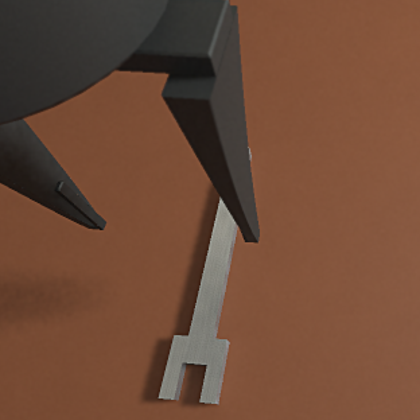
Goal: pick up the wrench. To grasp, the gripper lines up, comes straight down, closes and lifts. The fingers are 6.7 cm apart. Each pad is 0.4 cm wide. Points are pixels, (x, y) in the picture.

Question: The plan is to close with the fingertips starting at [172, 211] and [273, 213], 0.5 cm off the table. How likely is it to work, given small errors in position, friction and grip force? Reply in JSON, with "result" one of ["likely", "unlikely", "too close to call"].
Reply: {"result": "likely"}
